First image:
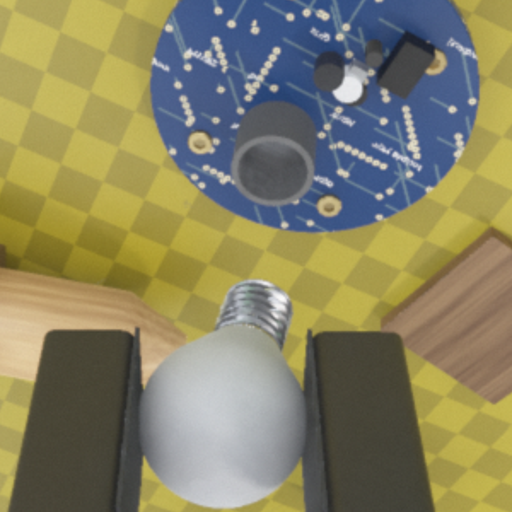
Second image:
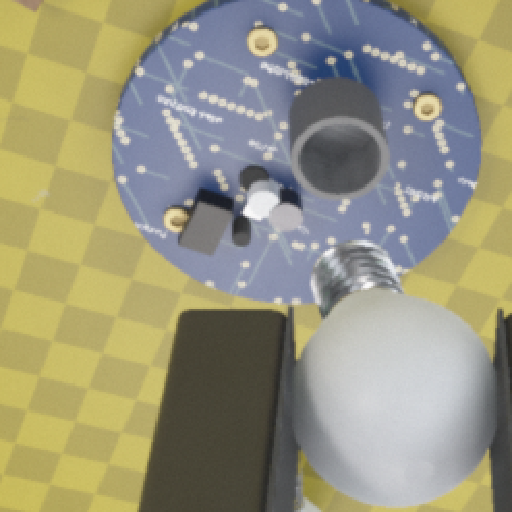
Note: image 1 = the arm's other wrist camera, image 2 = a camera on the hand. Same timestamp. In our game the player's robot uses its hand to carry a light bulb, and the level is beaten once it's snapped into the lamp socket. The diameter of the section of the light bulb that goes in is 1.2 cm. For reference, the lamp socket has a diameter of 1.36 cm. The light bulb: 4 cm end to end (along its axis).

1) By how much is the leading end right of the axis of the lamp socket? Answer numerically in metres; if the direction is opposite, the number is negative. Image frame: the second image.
-0.0002

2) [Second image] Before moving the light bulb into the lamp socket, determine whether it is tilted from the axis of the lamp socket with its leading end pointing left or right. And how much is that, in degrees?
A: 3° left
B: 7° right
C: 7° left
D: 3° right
C

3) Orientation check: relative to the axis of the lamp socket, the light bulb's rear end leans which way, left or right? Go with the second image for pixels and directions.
right

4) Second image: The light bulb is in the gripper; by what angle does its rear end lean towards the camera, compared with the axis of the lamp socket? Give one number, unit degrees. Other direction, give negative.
1

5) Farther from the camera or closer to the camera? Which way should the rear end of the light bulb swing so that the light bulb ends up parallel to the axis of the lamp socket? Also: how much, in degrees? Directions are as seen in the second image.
farther, 1°

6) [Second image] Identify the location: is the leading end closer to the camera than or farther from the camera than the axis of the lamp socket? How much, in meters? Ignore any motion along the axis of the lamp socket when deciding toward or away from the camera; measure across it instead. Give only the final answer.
closer, 0.0037 m

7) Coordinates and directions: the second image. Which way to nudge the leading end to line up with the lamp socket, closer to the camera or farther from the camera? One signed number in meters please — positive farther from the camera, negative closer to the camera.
0.0037
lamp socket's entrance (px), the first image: [272, 171]
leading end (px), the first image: [259, 303]
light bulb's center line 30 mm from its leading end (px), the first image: [218, 435]
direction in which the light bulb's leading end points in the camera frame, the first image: [0.23, -0.66, 0.72]
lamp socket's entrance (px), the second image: [340, 159]
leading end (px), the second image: [351, 273]
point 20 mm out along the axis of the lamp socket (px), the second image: [348, 231]
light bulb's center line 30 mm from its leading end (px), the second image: [399, 415]
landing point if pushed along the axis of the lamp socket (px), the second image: [337, 140]
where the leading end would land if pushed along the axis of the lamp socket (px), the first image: [273, 187]

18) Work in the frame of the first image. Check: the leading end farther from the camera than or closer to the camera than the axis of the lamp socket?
farther

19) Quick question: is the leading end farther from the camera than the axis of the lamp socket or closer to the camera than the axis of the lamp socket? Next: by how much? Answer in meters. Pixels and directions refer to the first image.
farther, 0.0036 m
